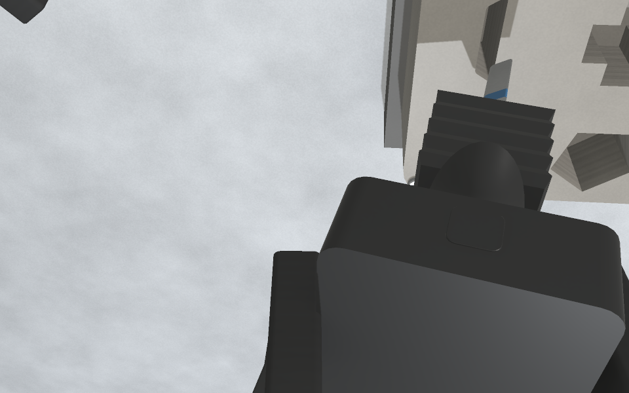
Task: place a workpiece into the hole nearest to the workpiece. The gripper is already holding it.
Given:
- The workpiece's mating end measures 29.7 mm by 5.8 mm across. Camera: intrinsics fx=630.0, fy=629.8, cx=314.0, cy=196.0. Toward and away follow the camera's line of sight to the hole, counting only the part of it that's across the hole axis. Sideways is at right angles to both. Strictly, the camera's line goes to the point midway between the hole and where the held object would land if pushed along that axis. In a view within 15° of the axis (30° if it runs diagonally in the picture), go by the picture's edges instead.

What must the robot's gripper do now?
Swing the workpiece's rear end 11.8° right and 4.8° farther from the camera, pivoting on its leading end. Move the workpiece 3.1 mm right and 8.4 mm closer to the camera. Then guide it straight in.

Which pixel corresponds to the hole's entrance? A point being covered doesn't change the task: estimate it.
[490, 41]

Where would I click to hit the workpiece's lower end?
[493, 98]

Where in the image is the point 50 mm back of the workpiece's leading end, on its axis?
[473, 203]

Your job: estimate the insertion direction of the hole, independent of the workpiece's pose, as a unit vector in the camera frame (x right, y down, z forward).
[0.08, -0.67, 0.74]

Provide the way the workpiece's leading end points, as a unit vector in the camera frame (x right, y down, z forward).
[0.30, -0.64, 0.71]

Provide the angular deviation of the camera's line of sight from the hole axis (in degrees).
29.8°

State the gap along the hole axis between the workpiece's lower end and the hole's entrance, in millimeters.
19.3 mm

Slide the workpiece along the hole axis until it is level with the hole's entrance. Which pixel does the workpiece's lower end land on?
[485, 65]

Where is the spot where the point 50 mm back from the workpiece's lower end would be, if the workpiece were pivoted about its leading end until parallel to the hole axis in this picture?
[518, 208]
